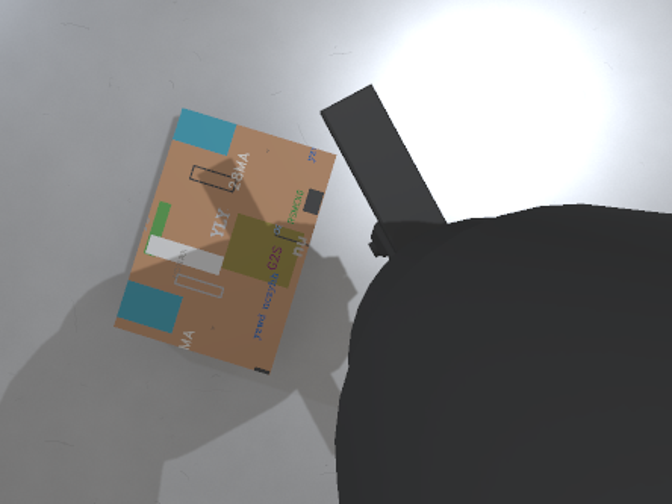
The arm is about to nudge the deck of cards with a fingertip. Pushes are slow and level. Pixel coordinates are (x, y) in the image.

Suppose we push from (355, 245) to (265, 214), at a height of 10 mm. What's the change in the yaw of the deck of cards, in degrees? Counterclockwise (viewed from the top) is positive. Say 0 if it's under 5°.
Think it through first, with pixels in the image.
In the image, it goes mostly left.
The center of mass is at (228, 237).
The push's line passes above the center of mass.
Pushing left, above the center of mass, turns it counterclockwise.
Answer: 27
